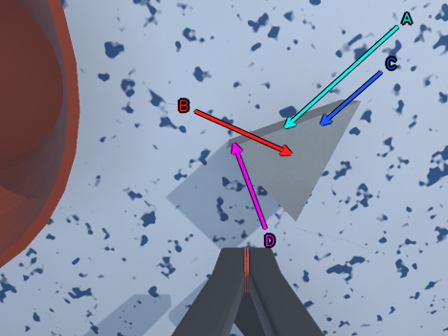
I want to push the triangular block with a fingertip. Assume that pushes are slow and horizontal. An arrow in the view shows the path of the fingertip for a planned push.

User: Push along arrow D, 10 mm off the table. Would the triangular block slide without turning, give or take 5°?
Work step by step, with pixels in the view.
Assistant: The push goes from (265, 227) to (234, 144).
In the view, it goes mostly up.
The center of mass is at (289, 153).
The push's line passes left of the center of mass.
Pushing up, left of the center of mass, turns it clockwise.
Answer: No
